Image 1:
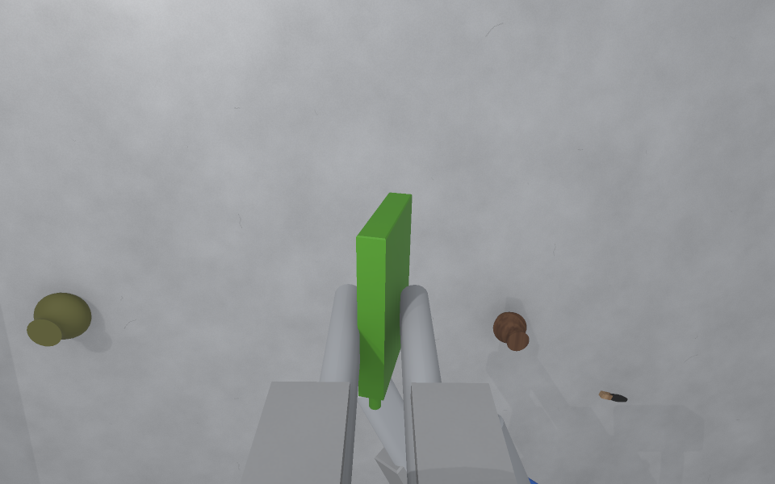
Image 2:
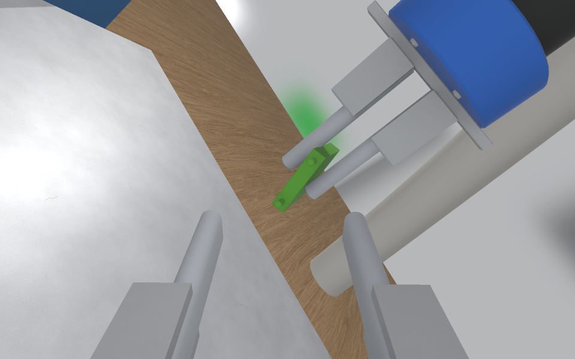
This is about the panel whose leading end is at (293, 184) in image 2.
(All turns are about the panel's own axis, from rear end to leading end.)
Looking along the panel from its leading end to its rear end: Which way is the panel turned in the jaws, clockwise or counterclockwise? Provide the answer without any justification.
counterclockwise

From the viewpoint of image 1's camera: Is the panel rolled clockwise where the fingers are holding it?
yes

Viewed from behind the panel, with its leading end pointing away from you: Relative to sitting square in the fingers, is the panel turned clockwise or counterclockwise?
clockwise
